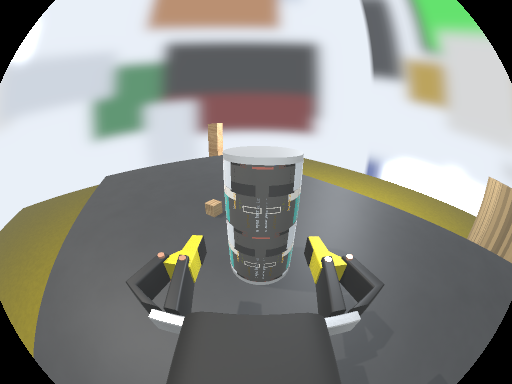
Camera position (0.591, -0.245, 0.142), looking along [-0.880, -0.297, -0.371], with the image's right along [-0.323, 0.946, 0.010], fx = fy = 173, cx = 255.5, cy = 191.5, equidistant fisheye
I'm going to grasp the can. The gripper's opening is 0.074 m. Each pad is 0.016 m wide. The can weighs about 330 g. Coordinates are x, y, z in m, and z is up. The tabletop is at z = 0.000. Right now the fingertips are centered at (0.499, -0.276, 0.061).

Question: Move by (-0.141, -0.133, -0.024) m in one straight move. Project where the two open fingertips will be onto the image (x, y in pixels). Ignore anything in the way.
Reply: (189, 189) and (230, 189)

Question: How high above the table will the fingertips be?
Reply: 0.037 m

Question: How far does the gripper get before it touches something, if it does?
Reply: About 0.022 m

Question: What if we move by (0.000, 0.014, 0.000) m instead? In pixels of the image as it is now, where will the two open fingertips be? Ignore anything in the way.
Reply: (221, 249) and (323, 248)

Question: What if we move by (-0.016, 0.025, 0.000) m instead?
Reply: (244, 240) and (337, 237)

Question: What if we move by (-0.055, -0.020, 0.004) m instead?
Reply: (218, 205) and (291, 205)

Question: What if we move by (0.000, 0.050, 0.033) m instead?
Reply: (275, 218) and (383, 215)
